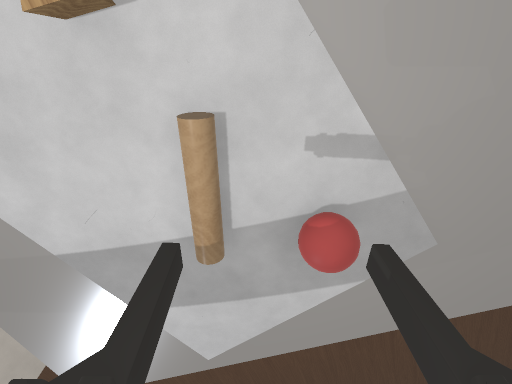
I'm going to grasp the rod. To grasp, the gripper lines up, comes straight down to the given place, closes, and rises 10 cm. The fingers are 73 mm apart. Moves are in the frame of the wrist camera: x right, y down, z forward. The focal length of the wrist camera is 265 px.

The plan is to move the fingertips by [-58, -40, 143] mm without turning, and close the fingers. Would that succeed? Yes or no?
Yes

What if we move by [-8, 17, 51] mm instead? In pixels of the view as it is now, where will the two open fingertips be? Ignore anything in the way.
[192, 264] and [317, 264]

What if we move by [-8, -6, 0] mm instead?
[160, 240] and [348, 242]

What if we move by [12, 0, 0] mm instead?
[212, 255] and [399, 256]

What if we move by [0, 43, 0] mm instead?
[181, 366] and [368, 366]
